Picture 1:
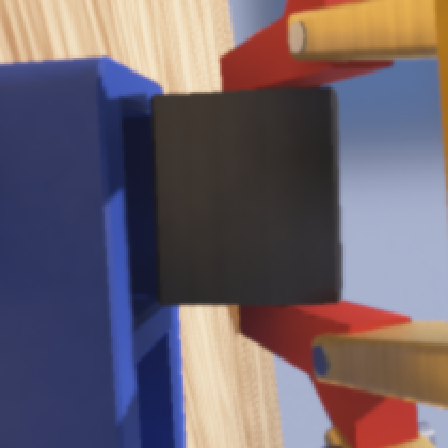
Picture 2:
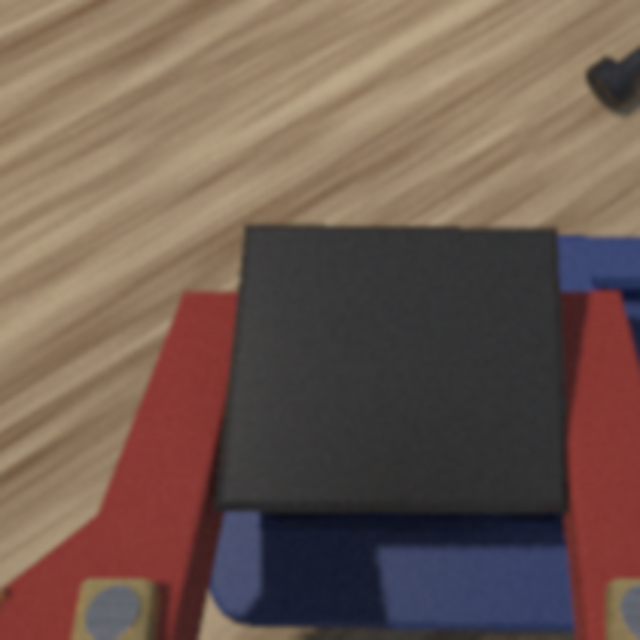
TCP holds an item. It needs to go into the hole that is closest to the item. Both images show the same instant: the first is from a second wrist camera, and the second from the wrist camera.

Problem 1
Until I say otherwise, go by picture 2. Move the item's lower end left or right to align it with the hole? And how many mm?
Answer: 2.1 mm right

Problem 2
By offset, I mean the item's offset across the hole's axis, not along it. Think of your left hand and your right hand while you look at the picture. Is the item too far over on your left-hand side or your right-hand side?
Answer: It's too far over on the left-hand side.

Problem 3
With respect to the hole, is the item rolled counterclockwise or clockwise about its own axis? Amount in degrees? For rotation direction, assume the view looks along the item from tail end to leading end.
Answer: 1 deg counterclockwise

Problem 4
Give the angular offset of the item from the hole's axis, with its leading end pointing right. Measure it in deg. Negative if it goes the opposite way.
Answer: -1
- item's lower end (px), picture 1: [171, 196]
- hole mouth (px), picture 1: [149, 208]
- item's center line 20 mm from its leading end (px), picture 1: [276, 193]
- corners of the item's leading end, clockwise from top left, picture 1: [149, 100], [183, 110], [189, 276], [157, 299]
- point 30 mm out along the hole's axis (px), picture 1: [307, 200]
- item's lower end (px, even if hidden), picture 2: [400, 389]
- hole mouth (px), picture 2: [416, 394]
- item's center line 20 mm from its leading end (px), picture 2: [398, 371]
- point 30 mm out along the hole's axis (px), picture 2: [411, 359]
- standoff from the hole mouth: 4.4 mm
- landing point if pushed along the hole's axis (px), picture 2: [400, 393]
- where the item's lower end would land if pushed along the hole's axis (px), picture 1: [149, 197]

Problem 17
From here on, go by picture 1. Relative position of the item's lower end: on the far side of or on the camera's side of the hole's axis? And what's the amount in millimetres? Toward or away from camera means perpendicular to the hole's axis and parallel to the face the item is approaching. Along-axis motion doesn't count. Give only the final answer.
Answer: 0.0 mm

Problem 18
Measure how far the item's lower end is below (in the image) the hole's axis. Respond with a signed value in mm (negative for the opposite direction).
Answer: -2.1
